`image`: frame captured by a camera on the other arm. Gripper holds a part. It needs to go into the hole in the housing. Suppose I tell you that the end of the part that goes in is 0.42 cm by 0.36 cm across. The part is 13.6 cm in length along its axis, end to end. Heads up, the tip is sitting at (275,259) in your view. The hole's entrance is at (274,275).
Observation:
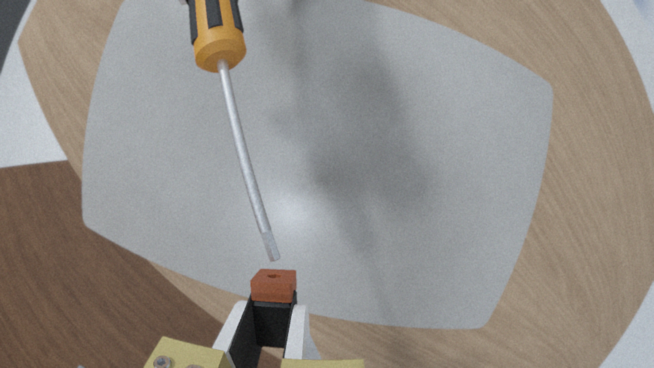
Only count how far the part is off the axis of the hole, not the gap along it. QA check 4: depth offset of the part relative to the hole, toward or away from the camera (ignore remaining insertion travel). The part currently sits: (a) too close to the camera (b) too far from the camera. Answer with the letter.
b

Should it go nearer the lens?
Yes

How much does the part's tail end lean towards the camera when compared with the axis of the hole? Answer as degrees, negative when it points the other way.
-5

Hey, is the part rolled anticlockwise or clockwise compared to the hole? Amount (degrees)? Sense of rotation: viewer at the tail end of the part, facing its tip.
Unclear from this view: probably between 20 degrees clockwise and 18 degrees anticlockwise. I'd look again from closer, or from another side.

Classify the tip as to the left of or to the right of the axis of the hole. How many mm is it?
right, 0.6 mm

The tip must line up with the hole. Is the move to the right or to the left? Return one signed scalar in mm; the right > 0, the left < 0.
-0.6

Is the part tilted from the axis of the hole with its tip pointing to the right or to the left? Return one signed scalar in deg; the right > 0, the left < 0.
+17

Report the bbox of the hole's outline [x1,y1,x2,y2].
[267, 273, 281, 277]

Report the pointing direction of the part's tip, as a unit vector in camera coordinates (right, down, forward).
[0.31, 0.95, -0.04]

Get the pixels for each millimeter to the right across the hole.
3.3

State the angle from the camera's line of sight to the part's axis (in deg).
79 degrees

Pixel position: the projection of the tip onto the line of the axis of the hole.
(274,266)

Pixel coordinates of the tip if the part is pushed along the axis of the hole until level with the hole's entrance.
(275,267)

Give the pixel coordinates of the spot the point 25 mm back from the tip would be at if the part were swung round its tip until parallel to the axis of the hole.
(274,184)
